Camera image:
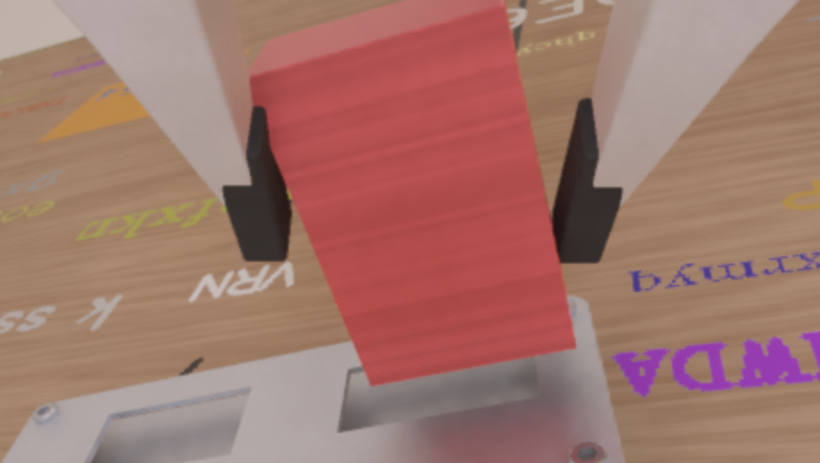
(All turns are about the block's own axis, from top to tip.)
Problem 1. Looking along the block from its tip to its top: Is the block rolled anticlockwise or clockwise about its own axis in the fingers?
Anticlockwise
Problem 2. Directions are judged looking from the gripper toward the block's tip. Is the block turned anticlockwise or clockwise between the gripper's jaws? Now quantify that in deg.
2.6° clockwise
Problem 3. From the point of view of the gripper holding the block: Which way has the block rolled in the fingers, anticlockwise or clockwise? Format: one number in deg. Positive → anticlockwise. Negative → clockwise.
-2.6
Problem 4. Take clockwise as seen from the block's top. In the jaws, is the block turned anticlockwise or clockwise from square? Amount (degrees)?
2.6° clockwise
